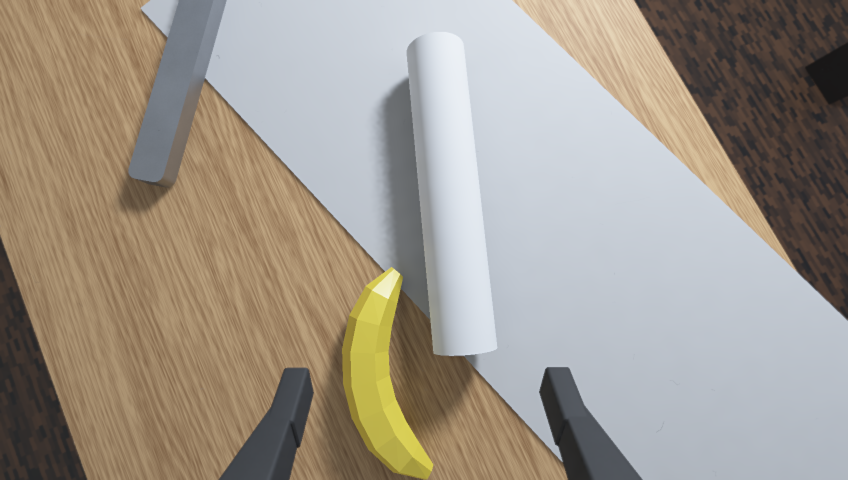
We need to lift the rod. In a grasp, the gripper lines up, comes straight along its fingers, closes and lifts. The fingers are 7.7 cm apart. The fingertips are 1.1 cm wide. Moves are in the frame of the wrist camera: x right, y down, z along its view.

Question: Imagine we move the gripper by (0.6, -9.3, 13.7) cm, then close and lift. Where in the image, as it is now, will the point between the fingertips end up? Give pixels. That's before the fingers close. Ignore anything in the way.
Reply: (434, 172)

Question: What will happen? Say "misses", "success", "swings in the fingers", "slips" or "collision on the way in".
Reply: success

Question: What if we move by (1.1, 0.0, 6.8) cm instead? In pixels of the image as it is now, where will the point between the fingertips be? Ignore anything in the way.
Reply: (447, 332)

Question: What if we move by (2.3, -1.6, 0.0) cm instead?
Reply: (494, 331)
